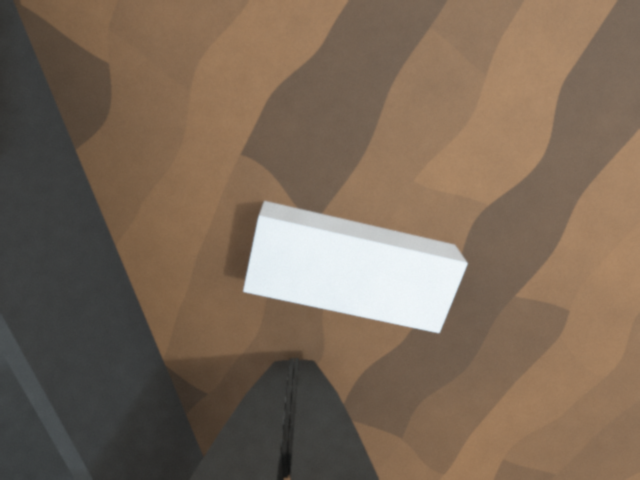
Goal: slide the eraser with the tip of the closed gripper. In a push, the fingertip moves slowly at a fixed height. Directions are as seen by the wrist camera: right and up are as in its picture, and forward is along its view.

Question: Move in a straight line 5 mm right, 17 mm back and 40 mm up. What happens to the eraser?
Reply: It slides, and turns clockwise by about 35° (seen from above).
